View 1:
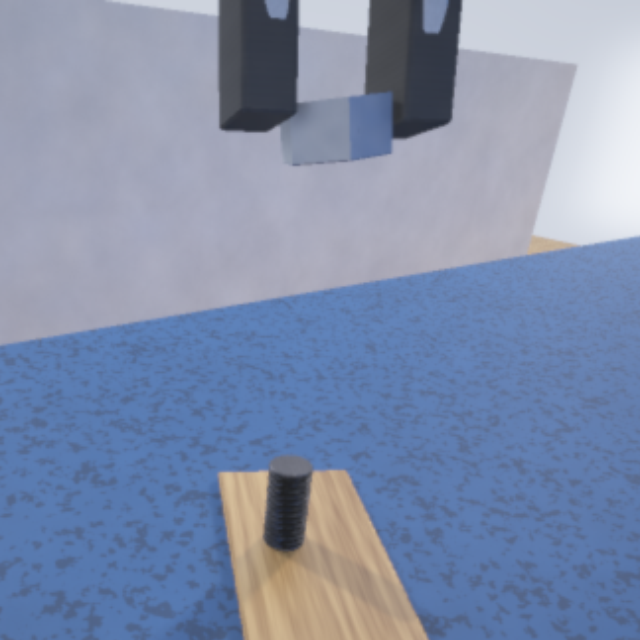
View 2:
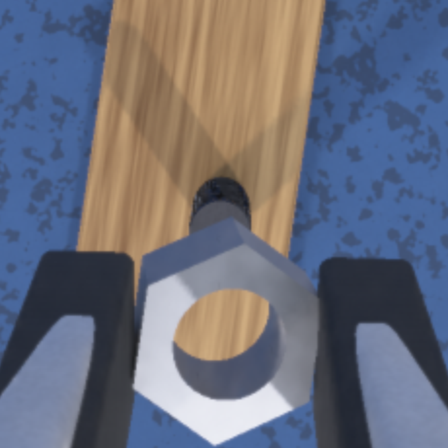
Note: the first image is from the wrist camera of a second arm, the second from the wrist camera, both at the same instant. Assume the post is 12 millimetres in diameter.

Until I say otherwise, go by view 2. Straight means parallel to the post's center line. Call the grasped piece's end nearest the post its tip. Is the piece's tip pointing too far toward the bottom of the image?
No
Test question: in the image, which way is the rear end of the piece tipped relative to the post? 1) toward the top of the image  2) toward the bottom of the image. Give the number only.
2
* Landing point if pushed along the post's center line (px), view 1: (299, 479)
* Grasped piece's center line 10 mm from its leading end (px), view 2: (229, 344)
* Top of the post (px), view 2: (220, 230)
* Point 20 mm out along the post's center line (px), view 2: (218, 257)
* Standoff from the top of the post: 74 mm
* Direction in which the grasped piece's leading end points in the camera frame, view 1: [0.10, 0.87, 0.48]
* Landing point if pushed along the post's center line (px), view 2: (222, 189)
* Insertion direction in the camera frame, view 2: [0.00, 0.01, 1.00]
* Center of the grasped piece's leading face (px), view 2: (217, 309)
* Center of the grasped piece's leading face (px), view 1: (335, 158)
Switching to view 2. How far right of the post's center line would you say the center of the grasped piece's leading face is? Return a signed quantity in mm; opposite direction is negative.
0
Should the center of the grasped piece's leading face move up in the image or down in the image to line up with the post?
Down
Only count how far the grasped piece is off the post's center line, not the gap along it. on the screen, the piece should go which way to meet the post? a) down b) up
a
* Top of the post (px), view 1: (291, 464)
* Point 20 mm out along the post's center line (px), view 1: (298, 395)
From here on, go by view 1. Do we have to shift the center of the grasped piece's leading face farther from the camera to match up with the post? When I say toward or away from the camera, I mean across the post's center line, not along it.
Yes
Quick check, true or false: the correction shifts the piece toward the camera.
False
